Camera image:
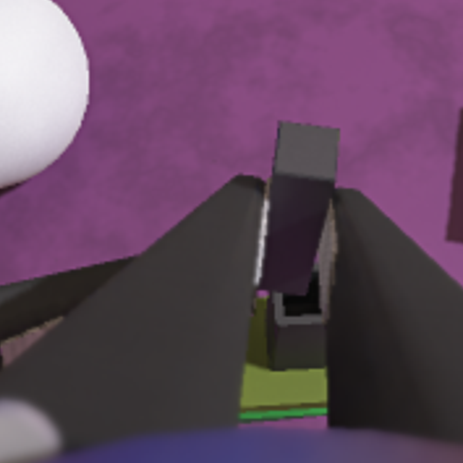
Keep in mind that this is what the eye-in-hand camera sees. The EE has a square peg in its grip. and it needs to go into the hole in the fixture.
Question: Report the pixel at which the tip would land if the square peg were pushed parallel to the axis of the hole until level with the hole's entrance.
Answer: (275,322)
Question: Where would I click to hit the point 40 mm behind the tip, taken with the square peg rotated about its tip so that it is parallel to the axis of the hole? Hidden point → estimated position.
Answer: (299,162)
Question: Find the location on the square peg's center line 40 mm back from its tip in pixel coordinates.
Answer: (304,165)
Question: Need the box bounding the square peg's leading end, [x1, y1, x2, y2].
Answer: [255, 246, 309, 296]
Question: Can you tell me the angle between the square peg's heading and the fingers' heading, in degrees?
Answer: 46°
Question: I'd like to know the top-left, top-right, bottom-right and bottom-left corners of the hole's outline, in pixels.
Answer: (280,272), (328,269), (333,314), (284,316)
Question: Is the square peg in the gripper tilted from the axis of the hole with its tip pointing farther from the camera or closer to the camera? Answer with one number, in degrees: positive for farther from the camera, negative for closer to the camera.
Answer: 0
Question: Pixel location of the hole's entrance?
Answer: (306,292)
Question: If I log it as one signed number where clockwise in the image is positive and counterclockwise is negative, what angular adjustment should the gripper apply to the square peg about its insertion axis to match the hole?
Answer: -10°
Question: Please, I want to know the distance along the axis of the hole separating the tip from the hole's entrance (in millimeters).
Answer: 27.1 mm
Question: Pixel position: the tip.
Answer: (283,271)
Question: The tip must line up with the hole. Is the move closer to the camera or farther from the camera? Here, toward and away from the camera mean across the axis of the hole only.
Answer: farther
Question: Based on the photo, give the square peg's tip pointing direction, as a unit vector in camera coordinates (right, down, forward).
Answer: [-0.11, 0.49, 0.87]
